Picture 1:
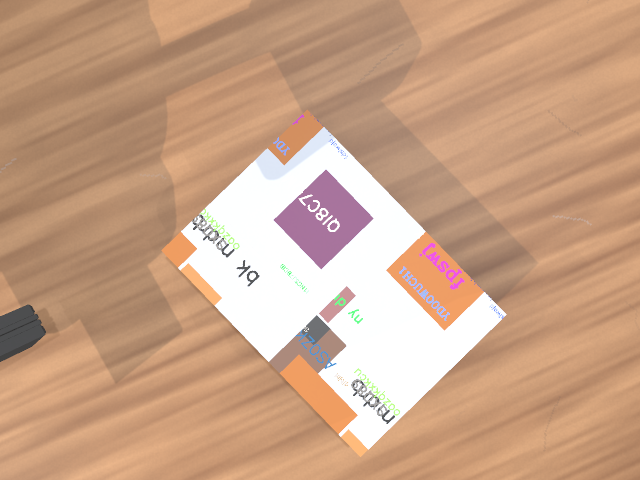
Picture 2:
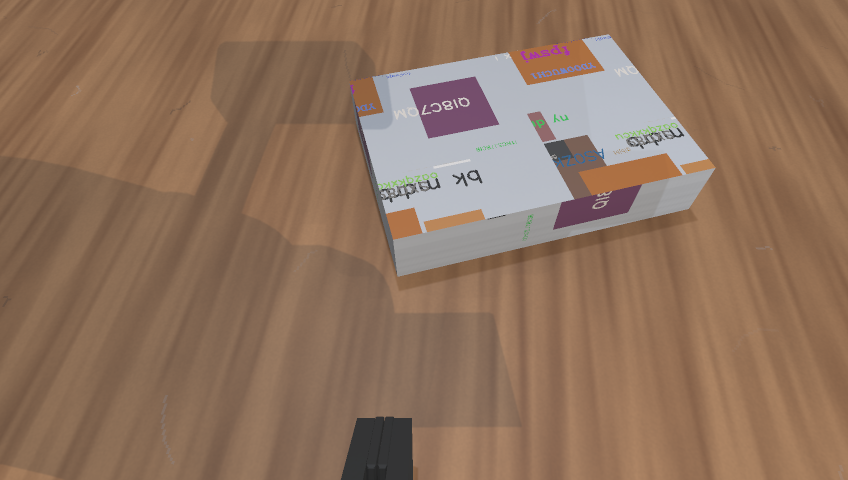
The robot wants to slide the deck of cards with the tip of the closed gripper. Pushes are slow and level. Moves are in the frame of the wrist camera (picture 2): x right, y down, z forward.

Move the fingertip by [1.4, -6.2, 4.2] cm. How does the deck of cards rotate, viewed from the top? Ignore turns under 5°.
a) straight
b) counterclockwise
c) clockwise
c
